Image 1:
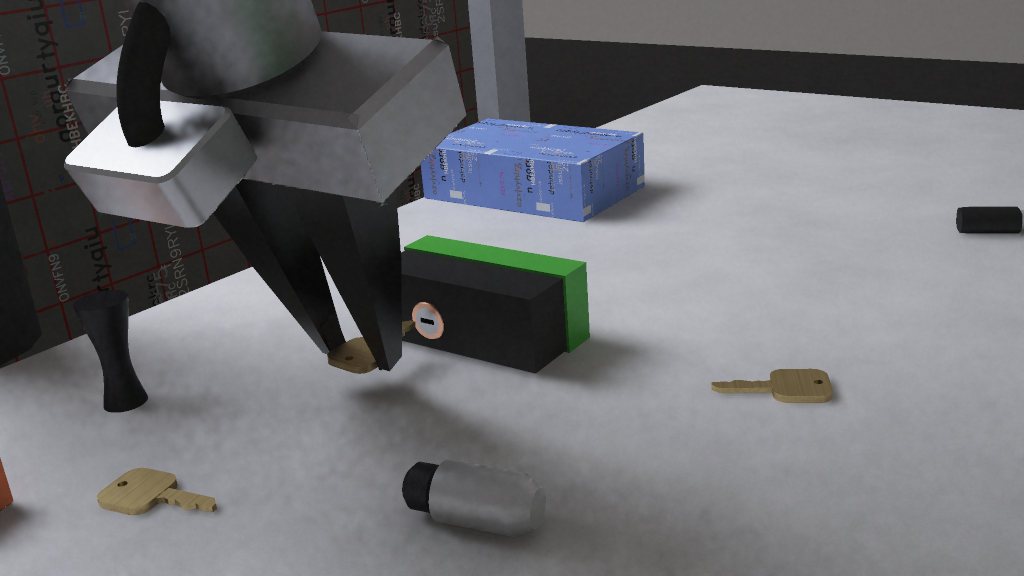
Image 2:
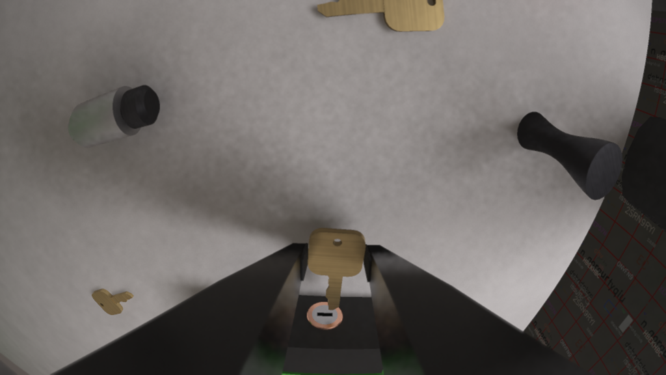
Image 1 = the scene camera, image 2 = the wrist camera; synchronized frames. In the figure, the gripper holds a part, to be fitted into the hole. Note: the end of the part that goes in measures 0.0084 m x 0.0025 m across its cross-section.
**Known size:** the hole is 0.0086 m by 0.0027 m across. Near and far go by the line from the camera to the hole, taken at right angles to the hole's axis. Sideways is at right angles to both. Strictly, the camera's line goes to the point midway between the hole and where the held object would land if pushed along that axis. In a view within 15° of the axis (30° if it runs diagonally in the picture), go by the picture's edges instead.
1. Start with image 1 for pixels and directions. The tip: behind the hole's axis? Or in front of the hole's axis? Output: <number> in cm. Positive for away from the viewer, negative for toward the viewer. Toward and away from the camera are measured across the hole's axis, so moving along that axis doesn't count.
0.15

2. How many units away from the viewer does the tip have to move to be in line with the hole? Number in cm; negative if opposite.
-0.15
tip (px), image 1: (413, 323)
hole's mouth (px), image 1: (427, 321)
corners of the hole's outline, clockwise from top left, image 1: (420, 317), (433, 320), (434, 325), (420, 322)
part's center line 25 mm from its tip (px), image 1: (380, 343)
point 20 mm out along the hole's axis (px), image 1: (401, 336)
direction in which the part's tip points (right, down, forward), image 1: [0.56, -0.36, 0.75]
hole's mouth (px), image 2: (324, 314)
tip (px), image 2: (330, 308)
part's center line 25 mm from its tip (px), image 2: (334, 275)
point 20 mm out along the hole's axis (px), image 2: (326, 290)
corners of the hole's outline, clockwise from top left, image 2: (317, 312), (332, 312), (332, 316), (317, 316)
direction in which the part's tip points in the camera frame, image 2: [-0.07, 0.90, 0.43]
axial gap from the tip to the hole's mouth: 0.73 cm
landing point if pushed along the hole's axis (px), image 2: (329, 316)
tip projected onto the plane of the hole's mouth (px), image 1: (422, 317)
